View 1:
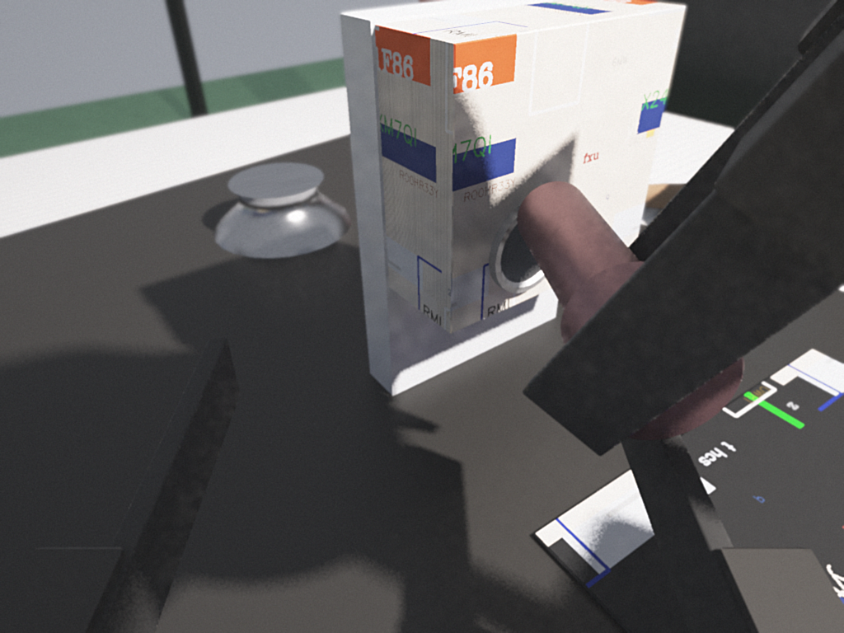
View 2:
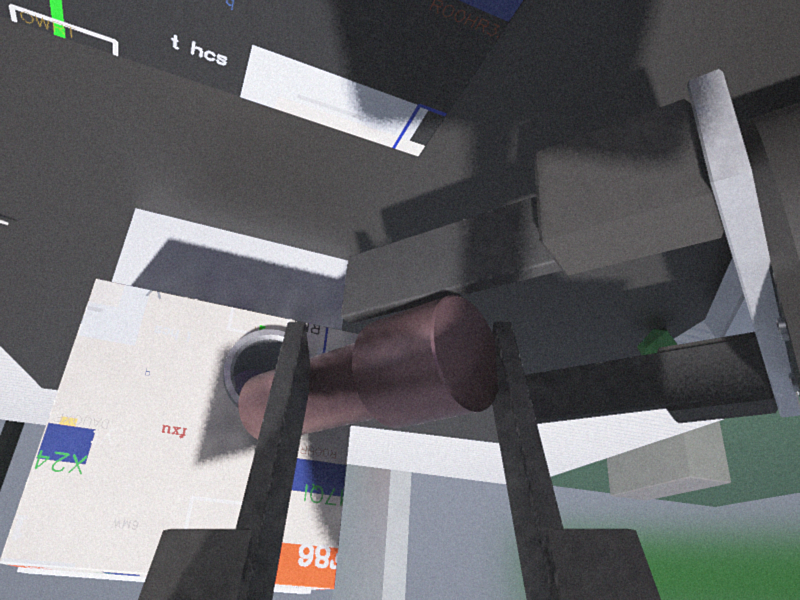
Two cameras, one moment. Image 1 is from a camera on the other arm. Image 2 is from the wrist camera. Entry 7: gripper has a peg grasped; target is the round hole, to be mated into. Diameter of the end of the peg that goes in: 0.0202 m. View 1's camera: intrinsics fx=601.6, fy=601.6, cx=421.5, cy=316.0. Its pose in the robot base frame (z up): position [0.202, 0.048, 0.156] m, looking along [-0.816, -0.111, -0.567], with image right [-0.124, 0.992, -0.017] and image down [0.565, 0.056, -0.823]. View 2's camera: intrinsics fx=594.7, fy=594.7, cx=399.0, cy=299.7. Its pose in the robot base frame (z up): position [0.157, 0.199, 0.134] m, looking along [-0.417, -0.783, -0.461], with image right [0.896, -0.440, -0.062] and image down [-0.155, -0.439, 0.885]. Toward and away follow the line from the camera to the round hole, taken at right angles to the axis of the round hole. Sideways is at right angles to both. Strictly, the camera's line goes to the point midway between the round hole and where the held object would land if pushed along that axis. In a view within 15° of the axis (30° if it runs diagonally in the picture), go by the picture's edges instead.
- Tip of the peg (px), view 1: (551, 215)
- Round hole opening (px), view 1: (532, 249)
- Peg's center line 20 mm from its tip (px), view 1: (575, 249)
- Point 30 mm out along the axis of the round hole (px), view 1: (611, 291)
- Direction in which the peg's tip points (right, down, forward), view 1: [-0.13, -0.58, 0.81]
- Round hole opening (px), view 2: (271, 372)
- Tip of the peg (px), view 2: (266, 407)
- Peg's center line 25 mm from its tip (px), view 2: (323, 391)
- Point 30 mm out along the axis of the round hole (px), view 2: (291, 338)
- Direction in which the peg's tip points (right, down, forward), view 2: [-0.76, 0.28, 0.59]
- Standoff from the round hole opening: 5.8 mm
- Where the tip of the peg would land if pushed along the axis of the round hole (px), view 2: (263, 412)
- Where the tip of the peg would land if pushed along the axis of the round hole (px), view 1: (537, 208)
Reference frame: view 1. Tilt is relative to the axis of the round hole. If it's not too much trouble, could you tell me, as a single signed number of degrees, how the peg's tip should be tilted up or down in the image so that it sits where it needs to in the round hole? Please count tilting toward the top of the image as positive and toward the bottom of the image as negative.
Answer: -16.2°
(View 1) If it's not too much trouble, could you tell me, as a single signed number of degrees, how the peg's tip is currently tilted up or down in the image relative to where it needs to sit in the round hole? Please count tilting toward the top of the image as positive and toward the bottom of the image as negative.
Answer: +16.2°
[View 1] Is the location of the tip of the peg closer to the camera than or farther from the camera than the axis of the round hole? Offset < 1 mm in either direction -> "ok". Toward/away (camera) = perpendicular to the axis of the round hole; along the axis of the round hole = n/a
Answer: Closer
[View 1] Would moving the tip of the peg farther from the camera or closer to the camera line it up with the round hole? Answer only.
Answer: Farther
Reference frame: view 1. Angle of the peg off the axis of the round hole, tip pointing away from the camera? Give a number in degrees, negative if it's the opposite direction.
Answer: 23.4
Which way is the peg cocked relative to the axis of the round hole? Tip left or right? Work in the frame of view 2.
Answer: Left
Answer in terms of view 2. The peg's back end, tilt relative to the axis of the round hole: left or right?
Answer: Right
